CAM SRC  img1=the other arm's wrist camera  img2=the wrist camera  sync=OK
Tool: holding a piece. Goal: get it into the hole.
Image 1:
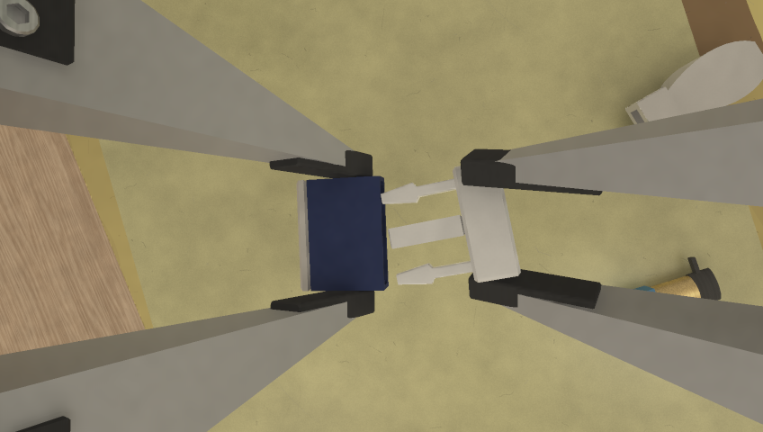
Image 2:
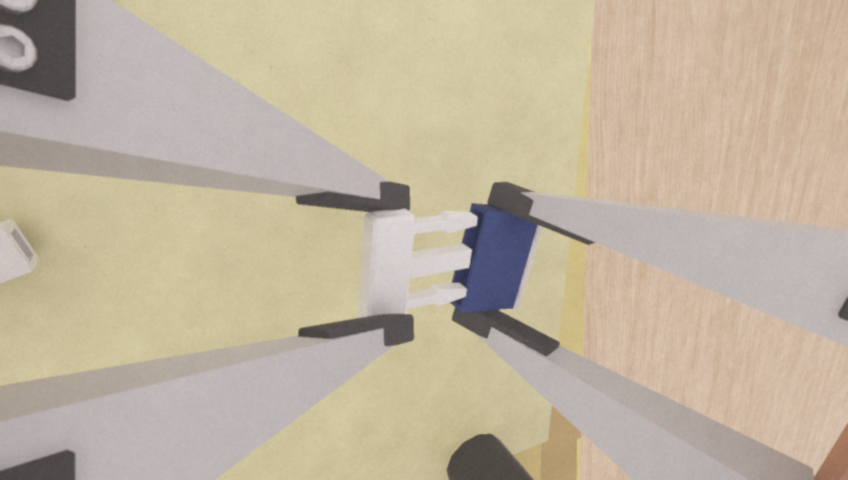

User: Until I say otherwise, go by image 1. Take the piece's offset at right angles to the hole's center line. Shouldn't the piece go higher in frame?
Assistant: Yes
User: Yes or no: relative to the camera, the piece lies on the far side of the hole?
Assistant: No
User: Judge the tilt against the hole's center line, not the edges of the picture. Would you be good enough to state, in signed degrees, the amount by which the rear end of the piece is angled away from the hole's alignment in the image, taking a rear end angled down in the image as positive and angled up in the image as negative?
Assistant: -9°
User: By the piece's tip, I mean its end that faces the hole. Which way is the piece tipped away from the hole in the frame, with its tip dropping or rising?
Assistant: dropping
